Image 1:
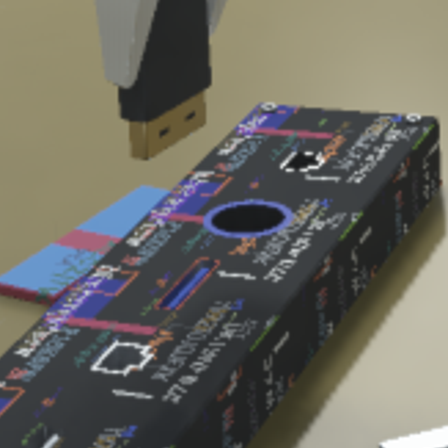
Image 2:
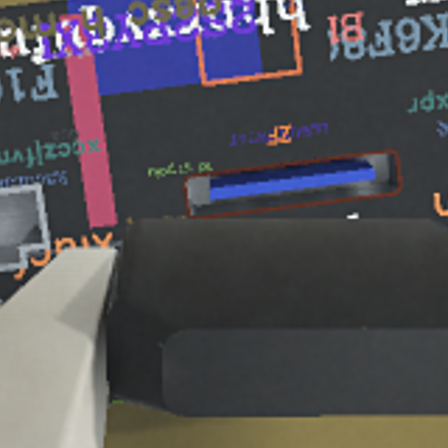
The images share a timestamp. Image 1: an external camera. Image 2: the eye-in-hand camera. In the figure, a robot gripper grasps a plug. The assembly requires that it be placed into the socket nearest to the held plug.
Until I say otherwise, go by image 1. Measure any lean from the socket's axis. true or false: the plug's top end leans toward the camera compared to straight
false

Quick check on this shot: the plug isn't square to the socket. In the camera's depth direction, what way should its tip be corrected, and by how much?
Away from the camera, 2°

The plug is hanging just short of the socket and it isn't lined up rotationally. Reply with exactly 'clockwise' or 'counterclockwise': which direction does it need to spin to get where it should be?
counterclockwise

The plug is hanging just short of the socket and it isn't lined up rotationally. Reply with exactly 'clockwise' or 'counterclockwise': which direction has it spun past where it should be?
clockwise

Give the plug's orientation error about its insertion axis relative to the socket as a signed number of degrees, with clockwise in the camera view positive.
8°

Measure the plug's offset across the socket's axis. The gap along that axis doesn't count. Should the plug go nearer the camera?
No

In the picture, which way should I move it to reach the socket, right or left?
right

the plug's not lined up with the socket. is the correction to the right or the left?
to the right
